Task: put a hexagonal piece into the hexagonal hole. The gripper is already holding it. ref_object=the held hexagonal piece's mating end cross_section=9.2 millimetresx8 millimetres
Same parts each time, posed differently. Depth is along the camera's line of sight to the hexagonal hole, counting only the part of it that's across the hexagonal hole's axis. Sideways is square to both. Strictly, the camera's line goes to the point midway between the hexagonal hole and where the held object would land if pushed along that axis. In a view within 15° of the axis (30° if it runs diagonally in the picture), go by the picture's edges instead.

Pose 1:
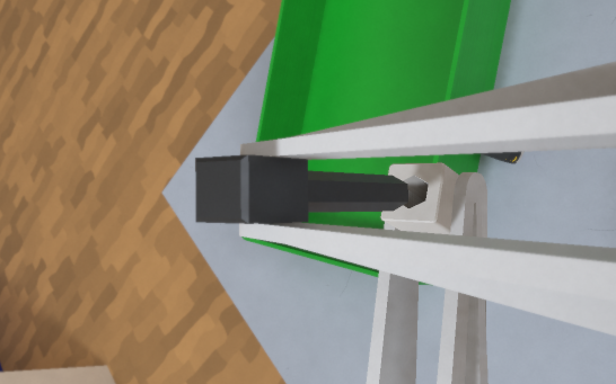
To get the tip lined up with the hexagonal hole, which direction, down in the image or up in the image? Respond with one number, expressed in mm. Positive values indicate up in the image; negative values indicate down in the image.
2.8

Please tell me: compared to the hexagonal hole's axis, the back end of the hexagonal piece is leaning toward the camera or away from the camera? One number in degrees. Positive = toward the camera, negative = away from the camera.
11

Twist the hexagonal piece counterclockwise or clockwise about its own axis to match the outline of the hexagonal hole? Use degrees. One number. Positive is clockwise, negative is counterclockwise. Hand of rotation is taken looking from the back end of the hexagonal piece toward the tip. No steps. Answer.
2
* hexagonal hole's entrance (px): x=411, y=191
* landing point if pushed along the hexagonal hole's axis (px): x=408, y=202

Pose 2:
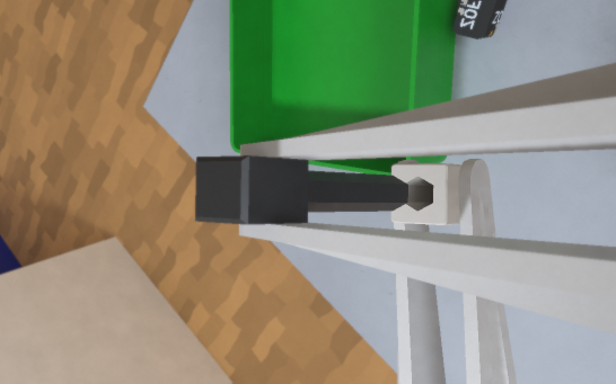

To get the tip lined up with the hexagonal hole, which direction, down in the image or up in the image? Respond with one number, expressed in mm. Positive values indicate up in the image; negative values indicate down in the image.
0.0

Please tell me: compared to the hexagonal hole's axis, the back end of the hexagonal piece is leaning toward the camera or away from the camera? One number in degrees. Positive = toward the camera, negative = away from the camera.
0

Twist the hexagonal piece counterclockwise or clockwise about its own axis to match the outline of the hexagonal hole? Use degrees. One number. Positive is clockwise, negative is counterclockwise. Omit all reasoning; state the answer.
0
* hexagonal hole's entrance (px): x=417, y=193
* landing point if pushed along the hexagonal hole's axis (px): x=417, y=193

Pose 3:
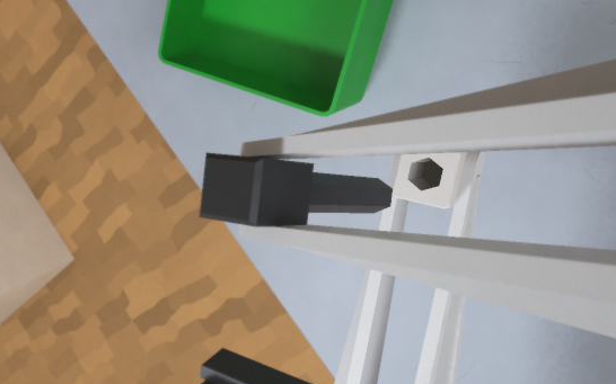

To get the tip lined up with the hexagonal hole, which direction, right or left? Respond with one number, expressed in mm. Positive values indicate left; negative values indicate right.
-8.0

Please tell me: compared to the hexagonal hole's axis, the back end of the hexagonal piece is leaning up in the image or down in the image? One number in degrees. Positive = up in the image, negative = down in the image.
4

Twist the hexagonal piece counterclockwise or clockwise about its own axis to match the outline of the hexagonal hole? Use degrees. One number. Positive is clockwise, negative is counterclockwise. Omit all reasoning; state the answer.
7
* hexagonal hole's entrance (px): x=425, y=174
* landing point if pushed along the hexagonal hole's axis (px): x=393, y=192
